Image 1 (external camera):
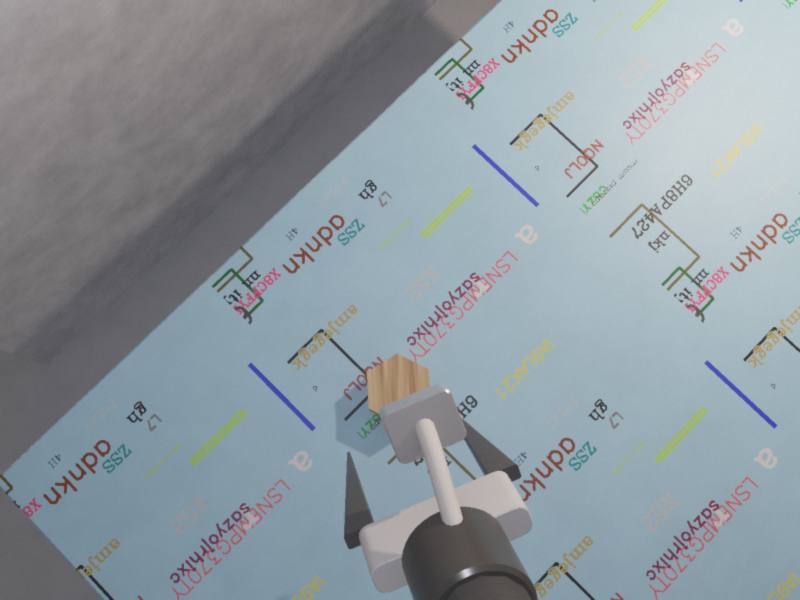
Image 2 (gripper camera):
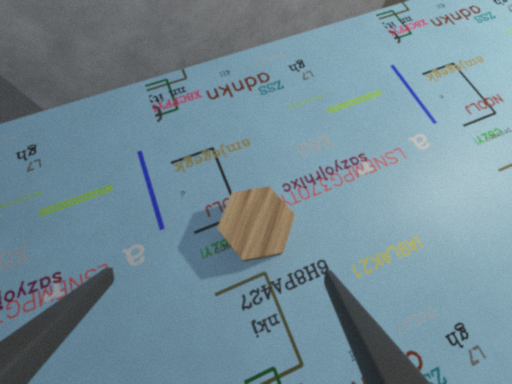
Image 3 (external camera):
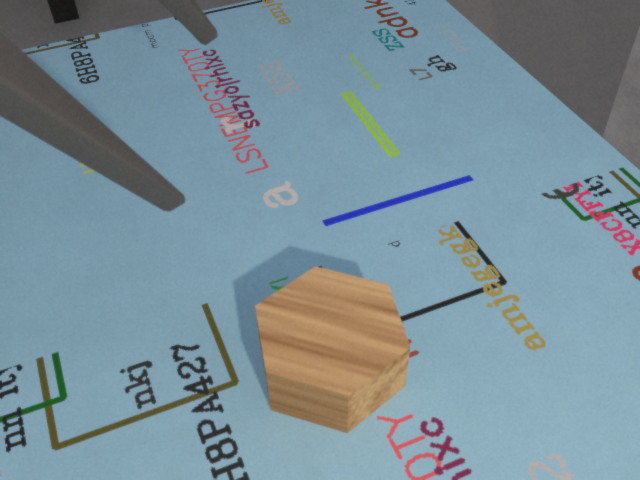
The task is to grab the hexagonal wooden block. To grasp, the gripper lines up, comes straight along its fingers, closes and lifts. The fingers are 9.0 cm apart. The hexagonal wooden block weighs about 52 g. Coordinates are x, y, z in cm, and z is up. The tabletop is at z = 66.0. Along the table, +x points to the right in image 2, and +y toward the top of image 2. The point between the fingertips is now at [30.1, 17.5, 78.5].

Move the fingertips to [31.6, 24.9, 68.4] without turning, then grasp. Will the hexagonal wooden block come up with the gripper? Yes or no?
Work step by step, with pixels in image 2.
Open fingertips: [203, 189] and [302, 191]
Their height above the table: 2.4 cm
Way in: clear.
The fingers overlap it by 0.9 cm from their tips.
They meet a corner or a slope.
That's too steep for friction to hold.
Answer: No

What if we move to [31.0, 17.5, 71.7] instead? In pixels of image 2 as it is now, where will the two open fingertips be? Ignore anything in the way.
[178, 274] and [309, 276]
